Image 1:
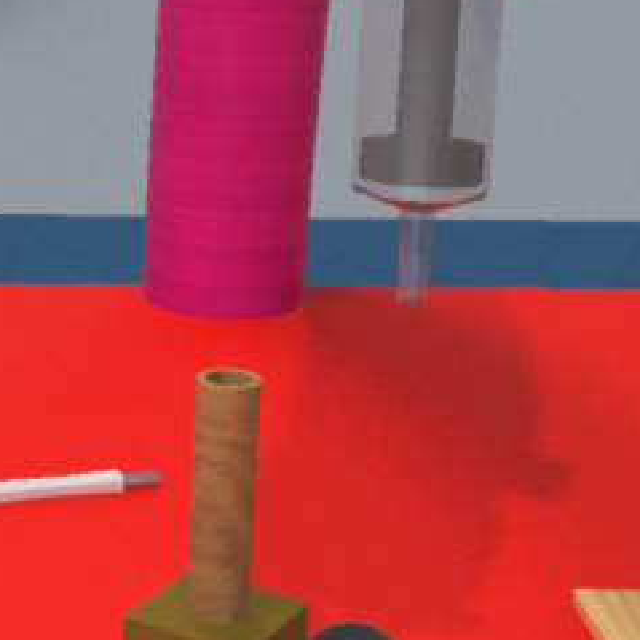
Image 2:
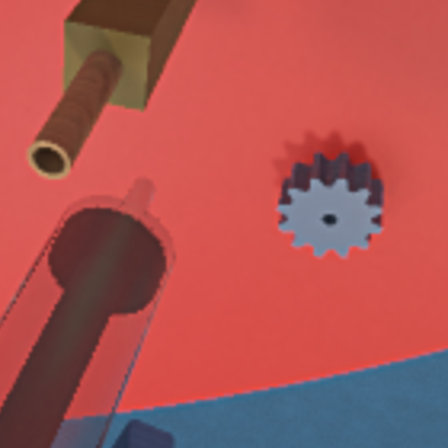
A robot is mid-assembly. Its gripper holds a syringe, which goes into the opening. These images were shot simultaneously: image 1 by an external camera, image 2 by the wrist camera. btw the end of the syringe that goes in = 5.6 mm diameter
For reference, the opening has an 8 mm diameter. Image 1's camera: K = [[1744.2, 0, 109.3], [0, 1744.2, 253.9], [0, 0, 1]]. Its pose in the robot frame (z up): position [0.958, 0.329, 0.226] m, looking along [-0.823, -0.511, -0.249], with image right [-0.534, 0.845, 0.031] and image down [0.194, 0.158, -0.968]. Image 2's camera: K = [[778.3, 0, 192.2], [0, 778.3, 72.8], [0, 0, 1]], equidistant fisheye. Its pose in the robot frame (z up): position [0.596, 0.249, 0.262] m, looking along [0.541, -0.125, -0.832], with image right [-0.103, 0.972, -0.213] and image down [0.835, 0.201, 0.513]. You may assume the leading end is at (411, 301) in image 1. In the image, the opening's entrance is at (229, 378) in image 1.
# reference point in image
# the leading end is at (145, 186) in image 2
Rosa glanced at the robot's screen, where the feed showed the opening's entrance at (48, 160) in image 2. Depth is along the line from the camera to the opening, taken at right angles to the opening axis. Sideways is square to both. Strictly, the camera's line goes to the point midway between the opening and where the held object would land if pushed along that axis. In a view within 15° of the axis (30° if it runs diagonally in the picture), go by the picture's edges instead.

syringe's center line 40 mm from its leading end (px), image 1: (428, 56)
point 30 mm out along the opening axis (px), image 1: (237, 203)
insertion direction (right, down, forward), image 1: [-0.03, 0.97, 0.25]
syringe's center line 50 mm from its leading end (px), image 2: (51, 375)
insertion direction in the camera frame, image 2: [0.21, -0.51, 0.83]
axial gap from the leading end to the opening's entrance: 15.2 mm
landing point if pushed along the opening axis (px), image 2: (163, 141)
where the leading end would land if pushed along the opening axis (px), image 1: (404, 389)
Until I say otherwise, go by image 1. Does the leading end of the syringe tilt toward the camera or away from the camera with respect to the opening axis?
toward
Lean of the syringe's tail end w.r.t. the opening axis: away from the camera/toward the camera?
away
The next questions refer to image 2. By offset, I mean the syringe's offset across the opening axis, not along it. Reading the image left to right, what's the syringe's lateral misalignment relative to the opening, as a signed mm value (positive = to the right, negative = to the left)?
+20.7 mm
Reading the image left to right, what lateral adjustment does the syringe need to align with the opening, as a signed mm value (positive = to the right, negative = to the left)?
-20.7 mm
